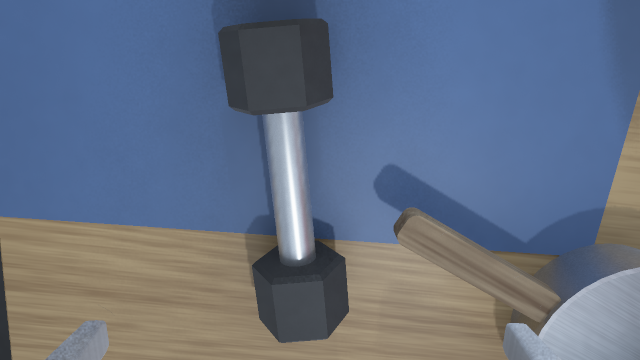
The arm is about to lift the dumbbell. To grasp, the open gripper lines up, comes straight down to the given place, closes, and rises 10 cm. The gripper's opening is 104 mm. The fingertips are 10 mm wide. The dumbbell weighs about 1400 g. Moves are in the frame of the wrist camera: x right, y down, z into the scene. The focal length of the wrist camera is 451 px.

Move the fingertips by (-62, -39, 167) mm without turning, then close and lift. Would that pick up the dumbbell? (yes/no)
no

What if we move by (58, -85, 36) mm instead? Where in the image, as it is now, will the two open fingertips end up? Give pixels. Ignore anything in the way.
(328, 46) and (630, 52)

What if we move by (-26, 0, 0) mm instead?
(7, 333) and (406, 336)

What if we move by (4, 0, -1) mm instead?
(121, 334) and (520, 337)

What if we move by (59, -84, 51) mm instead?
(329, 61) and (605, 66)

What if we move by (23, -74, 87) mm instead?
(249, 103) and (477, 107)

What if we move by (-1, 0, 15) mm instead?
(127, 316) and (479, 318)
